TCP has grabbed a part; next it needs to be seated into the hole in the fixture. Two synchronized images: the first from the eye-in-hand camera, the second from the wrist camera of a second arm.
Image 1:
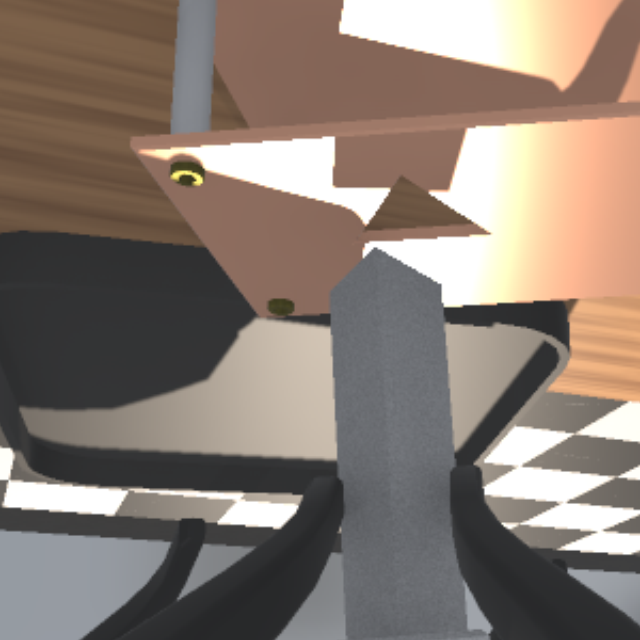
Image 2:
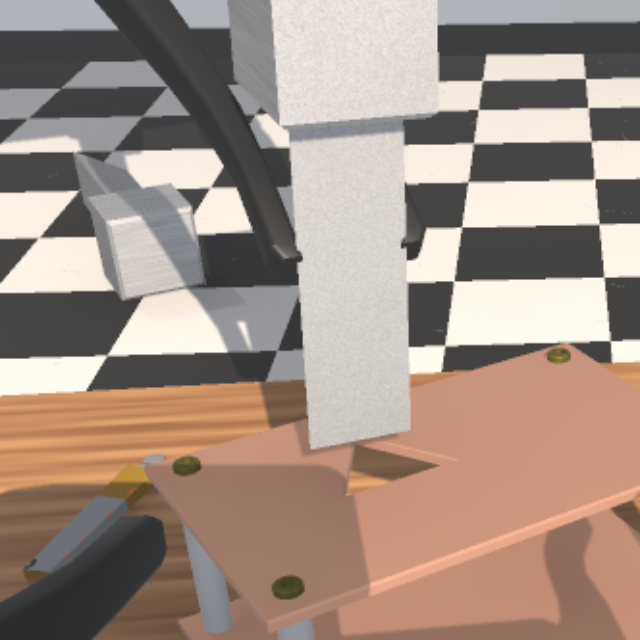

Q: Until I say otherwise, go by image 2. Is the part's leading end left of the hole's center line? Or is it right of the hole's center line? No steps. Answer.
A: left

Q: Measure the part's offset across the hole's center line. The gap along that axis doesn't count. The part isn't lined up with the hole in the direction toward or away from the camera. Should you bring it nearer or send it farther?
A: Farther

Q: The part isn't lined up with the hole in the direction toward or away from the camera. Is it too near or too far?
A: Too near

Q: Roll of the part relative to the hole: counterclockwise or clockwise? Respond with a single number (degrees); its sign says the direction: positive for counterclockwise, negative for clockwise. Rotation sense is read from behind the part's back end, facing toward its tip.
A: -5.9

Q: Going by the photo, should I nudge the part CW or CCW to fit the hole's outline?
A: Nudge it 5.9° CCW.

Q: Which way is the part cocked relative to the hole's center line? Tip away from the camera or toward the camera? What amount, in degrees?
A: away, 1.2°

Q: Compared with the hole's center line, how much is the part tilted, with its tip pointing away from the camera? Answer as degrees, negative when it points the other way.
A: 1.2

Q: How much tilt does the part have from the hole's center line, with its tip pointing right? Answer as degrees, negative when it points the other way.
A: -3.9

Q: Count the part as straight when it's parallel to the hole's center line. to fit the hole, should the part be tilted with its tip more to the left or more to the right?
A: right

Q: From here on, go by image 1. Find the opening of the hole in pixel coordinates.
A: (416, 219)

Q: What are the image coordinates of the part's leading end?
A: (382, 275)

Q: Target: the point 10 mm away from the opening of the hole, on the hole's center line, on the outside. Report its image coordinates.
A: (416, 282)

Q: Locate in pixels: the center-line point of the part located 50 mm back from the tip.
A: (403, 622)

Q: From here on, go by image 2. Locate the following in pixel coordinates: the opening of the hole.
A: (384, 462)

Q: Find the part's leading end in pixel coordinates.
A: (351, 426)

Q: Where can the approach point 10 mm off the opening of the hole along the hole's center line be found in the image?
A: (378, 410)

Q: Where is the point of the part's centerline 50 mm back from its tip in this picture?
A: (336, 121)

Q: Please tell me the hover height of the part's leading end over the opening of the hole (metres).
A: 0.009 m

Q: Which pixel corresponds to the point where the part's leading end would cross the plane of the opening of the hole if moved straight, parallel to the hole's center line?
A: (357, 471)

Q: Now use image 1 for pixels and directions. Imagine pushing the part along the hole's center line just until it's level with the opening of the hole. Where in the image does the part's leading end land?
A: (382, 221)

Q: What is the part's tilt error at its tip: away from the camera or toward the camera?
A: The tip is off by 2.0° toward the camera.

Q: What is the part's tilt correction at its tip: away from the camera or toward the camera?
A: The tip needs 2.0° away from the camera.

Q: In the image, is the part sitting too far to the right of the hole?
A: No

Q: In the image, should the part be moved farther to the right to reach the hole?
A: Yes

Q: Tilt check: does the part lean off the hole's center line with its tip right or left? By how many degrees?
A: left, 3.5°

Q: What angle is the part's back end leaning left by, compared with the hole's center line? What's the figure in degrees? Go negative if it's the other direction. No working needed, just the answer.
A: -3.5

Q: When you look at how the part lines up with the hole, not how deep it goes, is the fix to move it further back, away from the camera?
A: No

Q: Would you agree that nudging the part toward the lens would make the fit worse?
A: No
